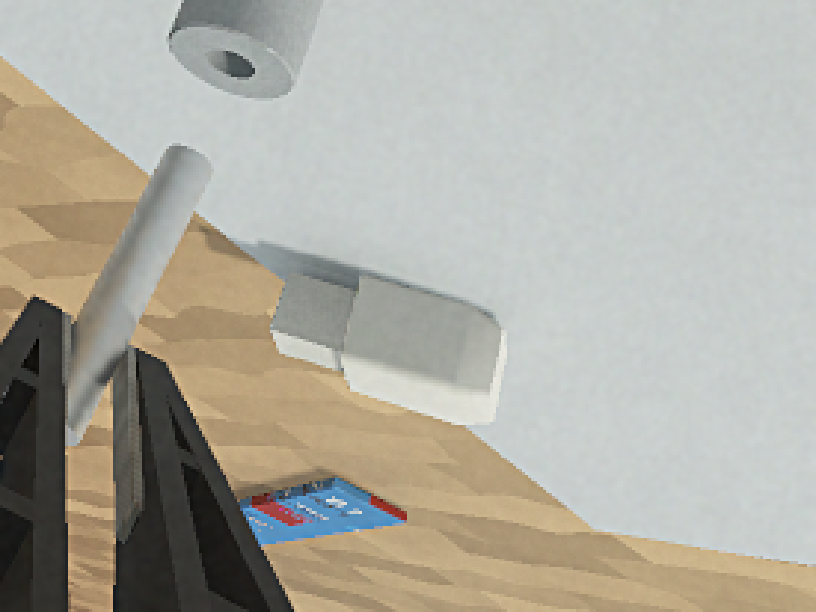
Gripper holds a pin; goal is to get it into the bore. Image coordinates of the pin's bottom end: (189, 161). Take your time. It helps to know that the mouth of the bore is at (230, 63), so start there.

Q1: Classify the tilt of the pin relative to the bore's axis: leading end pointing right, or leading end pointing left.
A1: Right
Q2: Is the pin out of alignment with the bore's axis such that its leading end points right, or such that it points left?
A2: Right
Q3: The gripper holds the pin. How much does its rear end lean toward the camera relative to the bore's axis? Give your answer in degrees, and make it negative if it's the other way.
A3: +8
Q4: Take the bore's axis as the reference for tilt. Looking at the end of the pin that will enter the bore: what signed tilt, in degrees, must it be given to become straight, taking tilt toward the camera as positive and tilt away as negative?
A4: 8°
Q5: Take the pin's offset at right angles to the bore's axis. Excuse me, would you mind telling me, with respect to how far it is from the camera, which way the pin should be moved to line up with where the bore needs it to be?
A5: Nearer the camera
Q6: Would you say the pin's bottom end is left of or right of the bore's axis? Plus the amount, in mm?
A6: 0 mm
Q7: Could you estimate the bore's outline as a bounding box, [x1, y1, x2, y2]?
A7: [205, 48, 255, 78]
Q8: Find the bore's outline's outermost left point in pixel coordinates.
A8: (205, 53)
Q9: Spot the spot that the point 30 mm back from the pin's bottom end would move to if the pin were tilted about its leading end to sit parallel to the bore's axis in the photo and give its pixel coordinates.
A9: (108, 375)
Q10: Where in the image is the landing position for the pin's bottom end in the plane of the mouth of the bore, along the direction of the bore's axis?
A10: (223, 71)
